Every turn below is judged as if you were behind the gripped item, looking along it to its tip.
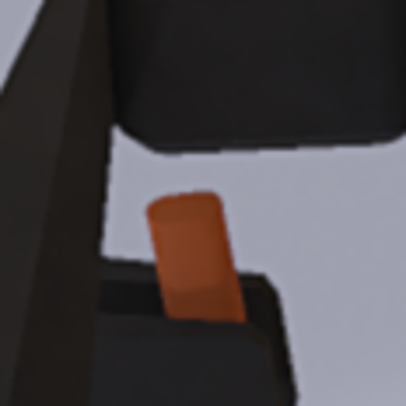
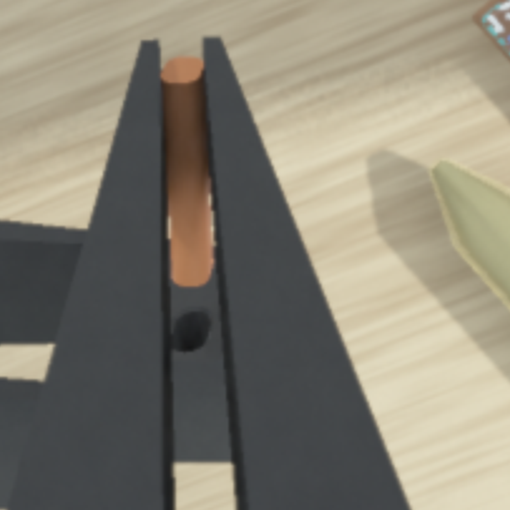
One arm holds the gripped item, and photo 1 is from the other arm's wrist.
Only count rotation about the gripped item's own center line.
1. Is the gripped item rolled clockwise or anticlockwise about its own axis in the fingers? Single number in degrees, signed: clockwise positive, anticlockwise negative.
11

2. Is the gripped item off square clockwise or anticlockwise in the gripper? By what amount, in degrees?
Clockwise, 11 deg
